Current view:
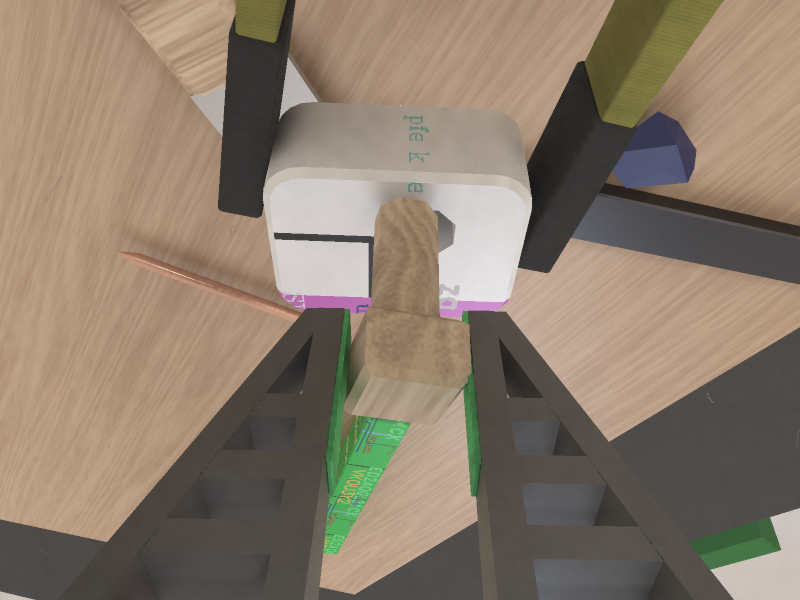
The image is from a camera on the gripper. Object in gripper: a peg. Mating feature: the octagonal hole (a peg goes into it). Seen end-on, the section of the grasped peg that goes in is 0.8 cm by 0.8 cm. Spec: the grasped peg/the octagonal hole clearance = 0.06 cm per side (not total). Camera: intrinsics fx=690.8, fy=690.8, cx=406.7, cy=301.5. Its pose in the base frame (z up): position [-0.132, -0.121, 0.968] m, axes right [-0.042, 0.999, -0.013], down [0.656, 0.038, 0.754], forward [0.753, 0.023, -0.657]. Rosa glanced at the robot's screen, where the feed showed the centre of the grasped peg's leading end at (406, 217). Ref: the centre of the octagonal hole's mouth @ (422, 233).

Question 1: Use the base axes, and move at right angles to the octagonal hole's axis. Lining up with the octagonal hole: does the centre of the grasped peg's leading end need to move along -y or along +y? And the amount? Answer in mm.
2.6 mm +y
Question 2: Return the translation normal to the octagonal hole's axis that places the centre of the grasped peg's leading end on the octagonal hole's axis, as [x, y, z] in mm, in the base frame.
[5.1, 2.6, -0.1]
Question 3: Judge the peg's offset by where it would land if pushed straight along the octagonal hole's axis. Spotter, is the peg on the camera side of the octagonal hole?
Yes
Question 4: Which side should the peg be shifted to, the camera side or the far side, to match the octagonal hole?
The far side, 5.2 mm.
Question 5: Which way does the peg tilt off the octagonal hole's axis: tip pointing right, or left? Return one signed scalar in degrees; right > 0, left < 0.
-0.1
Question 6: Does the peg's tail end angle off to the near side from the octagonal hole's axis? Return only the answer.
no
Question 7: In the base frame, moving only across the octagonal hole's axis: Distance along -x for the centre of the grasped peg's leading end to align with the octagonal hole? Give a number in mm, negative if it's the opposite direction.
-5.1
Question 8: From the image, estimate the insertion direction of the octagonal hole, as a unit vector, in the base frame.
[-0.02, 0.00, -1.00]
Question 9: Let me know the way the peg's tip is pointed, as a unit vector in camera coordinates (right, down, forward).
[0.01, -0.83, 0.56]
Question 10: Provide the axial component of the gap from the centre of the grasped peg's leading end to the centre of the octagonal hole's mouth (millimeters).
2.1
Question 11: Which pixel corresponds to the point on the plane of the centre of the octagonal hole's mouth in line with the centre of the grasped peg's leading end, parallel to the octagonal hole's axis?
(406, 206)
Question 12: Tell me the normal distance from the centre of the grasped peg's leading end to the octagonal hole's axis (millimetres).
5.7
